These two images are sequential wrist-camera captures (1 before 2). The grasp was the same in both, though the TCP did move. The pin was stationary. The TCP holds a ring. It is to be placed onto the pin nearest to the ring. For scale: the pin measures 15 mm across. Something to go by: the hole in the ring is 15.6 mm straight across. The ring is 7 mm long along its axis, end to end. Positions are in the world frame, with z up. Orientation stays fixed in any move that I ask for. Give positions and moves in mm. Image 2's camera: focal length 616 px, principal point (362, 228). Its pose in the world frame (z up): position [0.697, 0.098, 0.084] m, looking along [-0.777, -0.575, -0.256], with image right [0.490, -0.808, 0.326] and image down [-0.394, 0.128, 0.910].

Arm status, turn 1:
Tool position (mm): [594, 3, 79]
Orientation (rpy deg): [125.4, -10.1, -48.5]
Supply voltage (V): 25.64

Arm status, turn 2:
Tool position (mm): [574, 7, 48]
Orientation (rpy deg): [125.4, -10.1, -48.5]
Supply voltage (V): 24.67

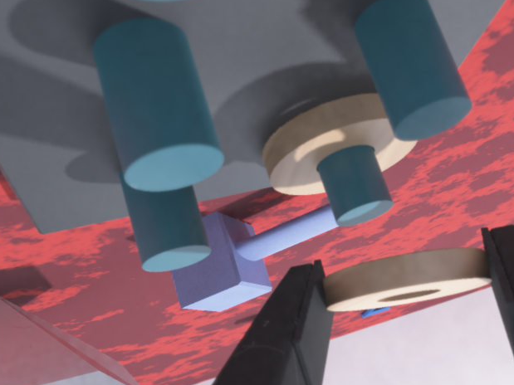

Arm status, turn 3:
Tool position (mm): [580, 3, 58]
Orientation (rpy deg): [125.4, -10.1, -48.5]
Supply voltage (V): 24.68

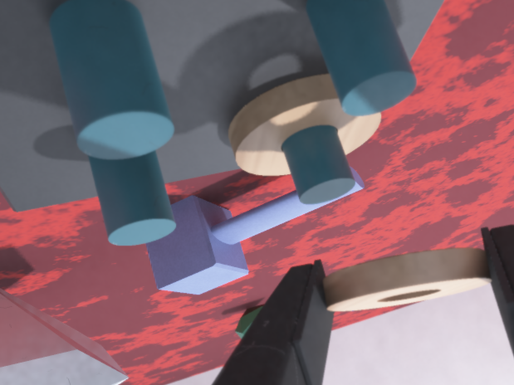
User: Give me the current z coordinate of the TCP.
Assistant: 58

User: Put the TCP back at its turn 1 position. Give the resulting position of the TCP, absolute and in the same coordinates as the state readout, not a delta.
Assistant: [594, 3, 79]

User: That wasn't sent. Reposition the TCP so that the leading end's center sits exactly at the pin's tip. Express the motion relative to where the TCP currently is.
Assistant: [-8, 8, -25]

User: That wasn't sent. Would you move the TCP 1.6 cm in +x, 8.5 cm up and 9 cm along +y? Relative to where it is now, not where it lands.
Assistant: [16, 90, 85]
